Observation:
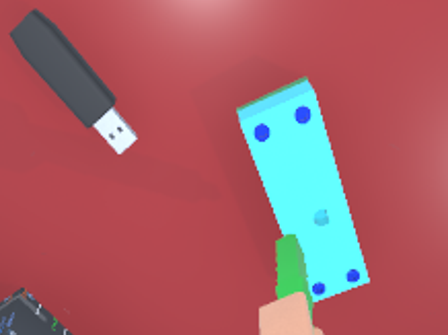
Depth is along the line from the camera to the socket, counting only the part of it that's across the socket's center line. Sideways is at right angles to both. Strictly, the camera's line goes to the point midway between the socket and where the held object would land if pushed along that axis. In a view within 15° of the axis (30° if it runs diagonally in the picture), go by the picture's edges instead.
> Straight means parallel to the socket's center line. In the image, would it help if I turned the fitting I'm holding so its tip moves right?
No

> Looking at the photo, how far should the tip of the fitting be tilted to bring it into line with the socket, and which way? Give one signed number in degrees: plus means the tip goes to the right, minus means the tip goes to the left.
-4°

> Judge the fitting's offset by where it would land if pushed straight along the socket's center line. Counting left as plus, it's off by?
13.5 mm

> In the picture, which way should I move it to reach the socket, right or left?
right

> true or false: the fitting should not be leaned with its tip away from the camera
true
